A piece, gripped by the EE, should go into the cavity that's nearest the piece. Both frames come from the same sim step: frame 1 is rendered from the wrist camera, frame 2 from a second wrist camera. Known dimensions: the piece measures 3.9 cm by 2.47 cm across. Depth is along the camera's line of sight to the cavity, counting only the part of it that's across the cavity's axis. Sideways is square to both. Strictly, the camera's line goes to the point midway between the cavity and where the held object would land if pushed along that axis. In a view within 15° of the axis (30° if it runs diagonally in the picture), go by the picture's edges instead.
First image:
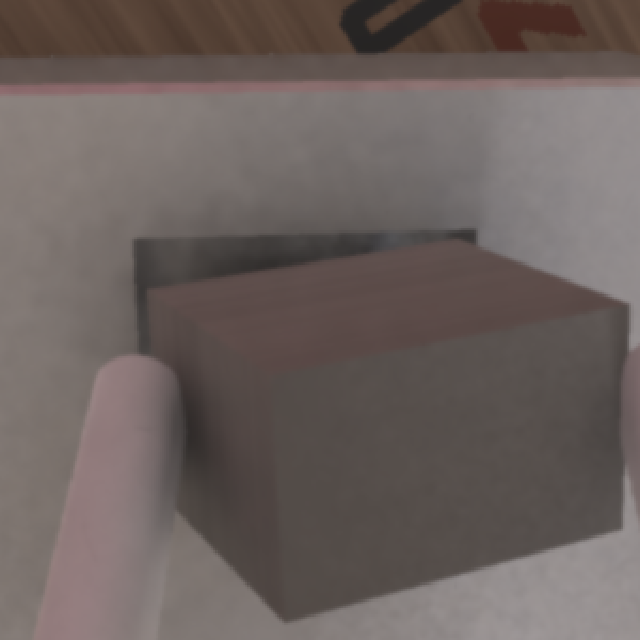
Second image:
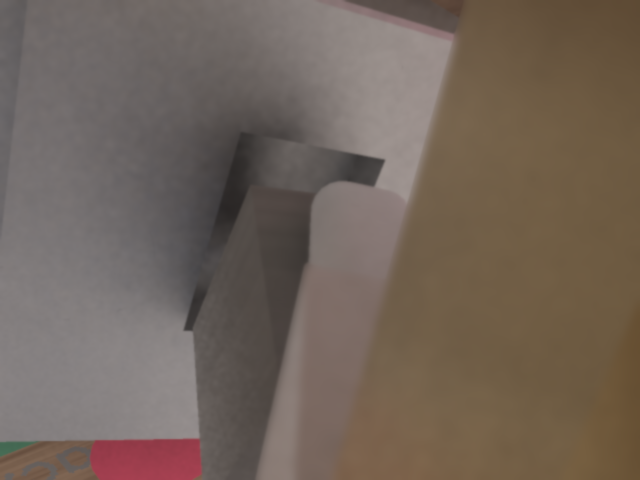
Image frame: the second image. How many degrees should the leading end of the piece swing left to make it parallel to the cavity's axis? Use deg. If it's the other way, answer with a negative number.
11

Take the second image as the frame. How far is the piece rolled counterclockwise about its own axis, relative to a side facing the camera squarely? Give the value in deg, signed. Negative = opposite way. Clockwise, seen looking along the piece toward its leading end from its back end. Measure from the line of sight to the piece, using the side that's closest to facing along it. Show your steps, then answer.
Across its leading end, its midline runs from x=217, y=265 to x=353, y=276
Square to the camera, that would run from x=217, y=283 to x=359, y=258
So it's rolled about 24° clockwise
Answer: -24

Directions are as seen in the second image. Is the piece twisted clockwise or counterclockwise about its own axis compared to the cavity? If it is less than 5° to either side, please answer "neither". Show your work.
Across its leading end, its midline runs from x=217, y=265 to x=353, y=276
Matched to the cavity, that would run from x=218, y=263 to x=352, y=278
So it's rolled about 3° counterclockwise
Answer: neither

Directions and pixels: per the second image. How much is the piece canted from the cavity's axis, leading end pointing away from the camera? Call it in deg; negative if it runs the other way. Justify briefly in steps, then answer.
If it were straight, the piece would be seen about 40° from end-on
It's seen about 55° from end-on
Its back end leans 55 - 40 = 15° away from the camera, so its leading end points toward the camera
Answer: -15

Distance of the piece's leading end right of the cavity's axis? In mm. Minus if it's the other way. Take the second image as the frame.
-0.5

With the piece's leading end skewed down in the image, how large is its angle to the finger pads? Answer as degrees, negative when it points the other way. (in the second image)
-28

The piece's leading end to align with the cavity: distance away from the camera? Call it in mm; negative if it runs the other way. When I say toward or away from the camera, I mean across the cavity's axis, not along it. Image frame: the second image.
0.5

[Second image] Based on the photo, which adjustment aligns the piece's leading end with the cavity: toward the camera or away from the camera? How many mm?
Away, 0.5 mm
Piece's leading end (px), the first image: x=314, y=365
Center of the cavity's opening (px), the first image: x=307, y=342
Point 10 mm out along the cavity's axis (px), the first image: x=318, y=366
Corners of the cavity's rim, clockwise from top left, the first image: x=133, y=238, x=477, y=229, x=469, y=437, x=141, y=452
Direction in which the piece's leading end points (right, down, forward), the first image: [-0.44, -0.29, 0.85]
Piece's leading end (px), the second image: x=288, y=271
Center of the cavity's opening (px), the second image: x=281, y=247
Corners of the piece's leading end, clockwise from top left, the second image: x=250, y=184, x=401, y=204, x=315, y=332, x=192, y=328
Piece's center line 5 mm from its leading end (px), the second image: x=292, y=295
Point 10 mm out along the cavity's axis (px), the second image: x=296, y=280
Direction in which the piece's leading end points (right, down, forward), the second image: [-0.17, -0.78, 0.60]
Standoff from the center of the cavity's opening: 7.5 mm
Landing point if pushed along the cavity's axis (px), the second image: x=277, y=246
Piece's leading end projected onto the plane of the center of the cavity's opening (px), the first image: x=306, y=347
